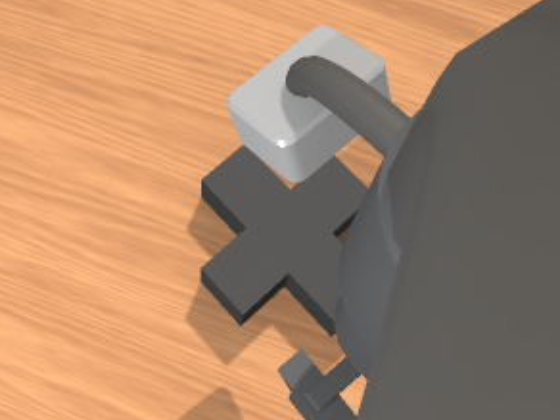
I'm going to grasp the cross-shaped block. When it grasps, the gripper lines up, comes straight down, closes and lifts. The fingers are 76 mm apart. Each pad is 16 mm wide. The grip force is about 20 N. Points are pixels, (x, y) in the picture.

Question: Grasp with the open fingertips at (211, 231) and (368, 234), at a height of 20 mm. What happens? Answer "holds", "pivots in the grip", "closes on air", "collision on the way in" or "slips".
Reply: holds
